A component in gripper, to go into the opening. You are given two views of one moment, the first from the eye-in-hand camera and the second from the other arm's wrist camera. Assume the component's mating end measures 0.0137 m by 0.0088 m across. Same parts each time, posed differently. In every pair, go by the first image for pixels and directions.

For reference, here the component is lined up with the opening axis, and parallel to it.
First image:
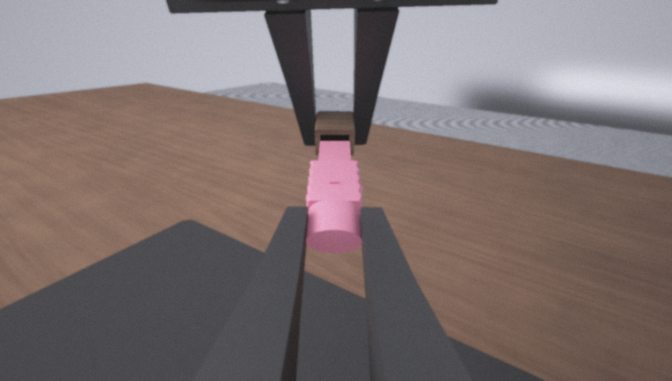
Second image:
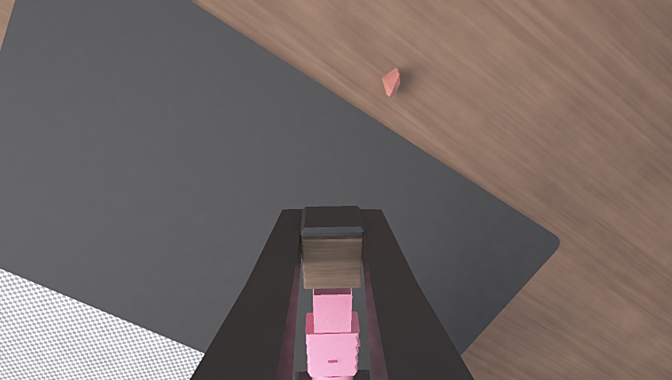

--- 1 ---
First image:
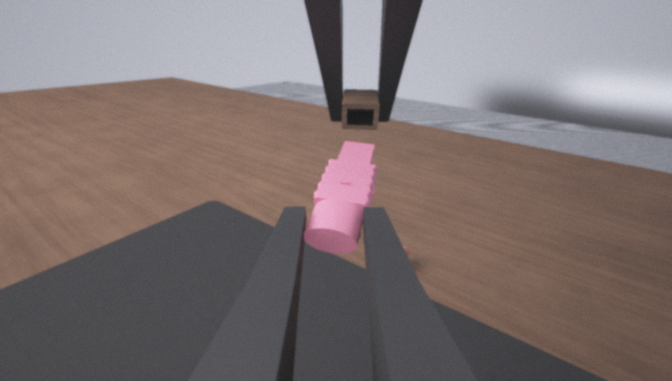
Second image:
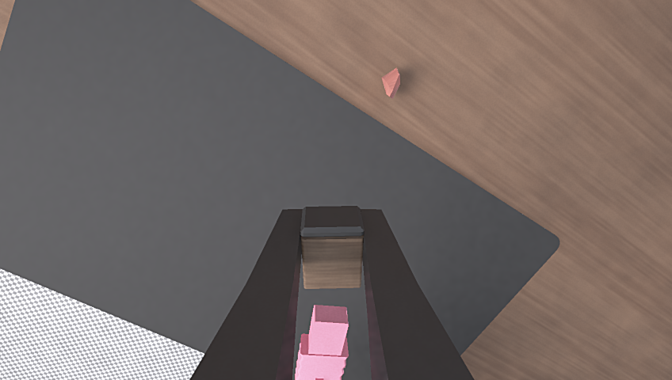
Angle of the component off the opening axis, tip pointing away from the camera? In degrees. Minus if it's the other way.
1
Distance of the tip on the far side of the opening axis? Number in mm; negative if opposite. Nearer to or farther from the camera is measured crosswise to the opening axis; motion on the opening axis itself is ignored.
5
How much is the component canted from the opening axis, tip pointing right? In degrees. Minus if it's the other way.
9
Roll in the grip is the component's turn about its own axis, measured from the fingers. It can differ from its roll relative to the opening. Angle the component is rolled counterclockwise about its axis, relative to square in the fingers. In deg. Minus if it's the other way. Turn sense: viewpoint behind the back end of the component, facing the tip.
-1
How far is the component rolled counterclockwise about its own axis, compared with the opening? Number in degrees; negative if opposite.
-1
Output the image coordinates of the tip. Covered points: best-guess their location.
(359, 150)
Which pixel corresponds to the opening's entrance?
(360, 117)

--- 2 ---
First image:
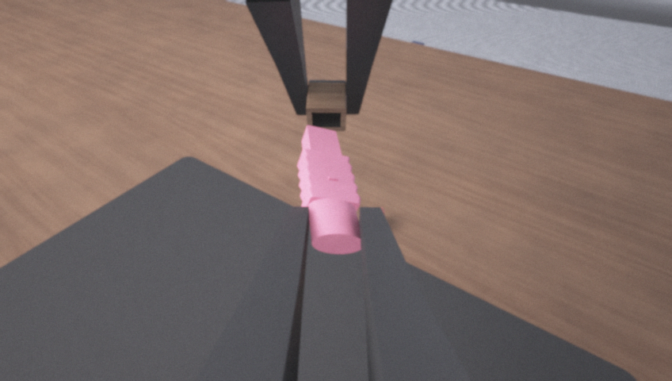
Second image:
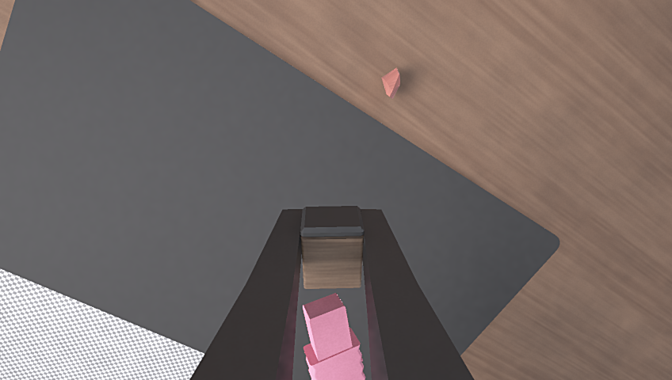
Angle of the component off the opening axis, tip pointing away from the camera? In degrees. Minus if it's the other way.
8
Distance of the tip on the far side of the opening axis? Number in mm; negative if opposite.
-2
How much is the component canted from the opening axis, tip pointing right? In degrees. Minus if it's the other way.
-8
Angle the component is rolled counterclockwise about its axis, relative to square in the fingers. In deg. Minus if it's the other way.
-19
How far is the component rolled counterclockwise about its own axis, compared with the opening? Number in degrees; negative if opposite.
-20
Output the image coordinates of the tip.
(318, 135)
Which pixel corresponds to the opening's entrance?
(326, 120)

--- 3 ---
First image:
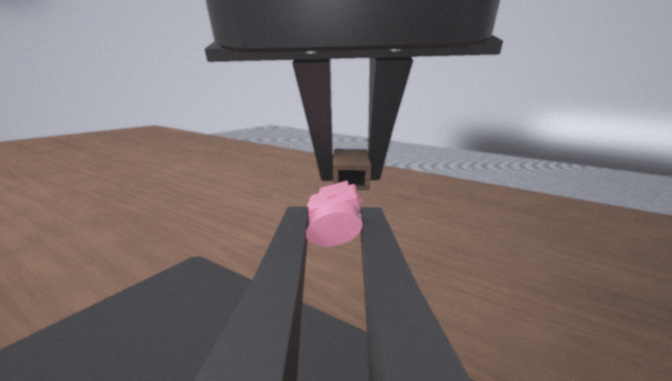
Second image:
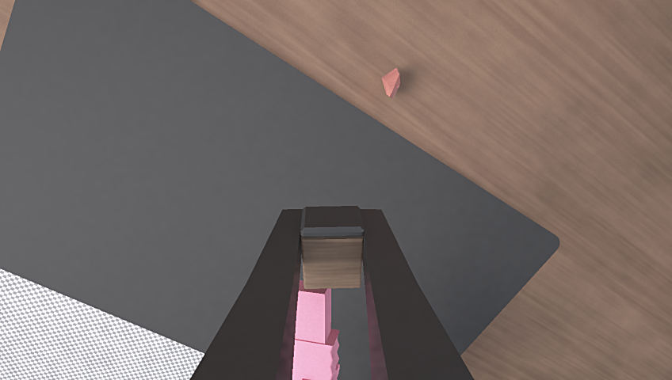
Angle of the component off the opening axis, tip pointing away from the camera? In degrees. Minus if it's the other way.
19
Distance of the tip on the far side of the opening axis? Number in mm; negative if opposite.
3
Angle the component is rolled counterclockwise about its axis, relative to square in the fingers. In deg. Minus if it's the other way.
16
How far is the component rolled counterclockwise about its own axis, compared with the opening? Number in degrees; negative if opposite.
16
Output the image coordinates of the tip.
(336, 192)
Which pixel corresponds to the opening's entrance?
(351, 178)

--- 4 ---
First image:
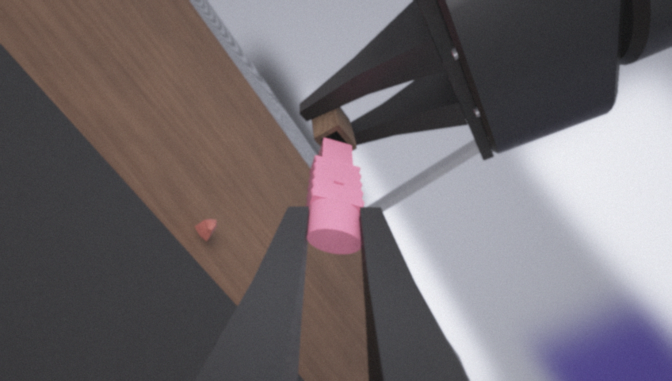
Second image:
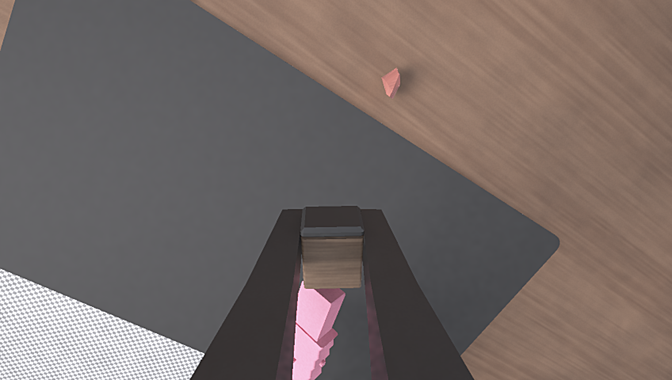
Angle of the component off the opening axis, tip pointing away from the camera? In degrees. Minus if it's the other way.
15
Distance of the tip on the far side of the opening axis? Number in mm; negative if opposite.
-3
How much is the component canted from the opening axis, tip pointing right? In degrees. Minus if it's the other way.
5
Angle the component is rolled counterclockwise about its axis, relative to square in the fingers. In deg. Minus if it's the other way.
-17
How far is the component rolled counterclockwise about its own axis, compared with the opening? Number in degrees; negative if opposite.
41
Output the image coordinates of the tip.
(335, 149)
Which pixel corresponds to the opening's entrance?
(336, 143)
